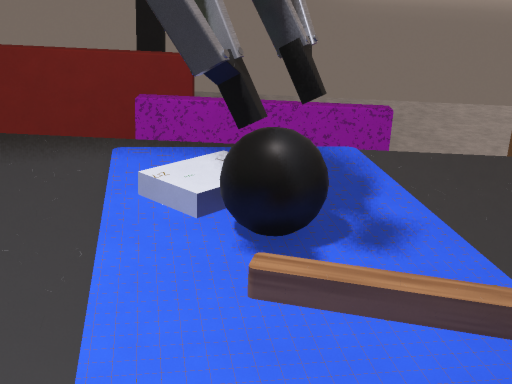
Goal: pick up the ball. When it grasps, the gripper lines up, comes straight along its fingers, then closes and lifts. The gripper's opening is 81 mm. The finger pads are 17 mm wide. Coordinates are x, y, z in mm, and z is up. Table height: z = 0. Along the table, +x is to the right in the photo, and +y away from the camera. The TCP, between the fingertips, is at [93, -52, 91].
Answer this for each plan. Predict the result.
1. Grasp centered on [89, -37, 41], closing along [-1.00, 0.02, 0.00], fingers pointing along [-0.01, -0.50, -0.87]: It's held firmly, and lifts cleanly.
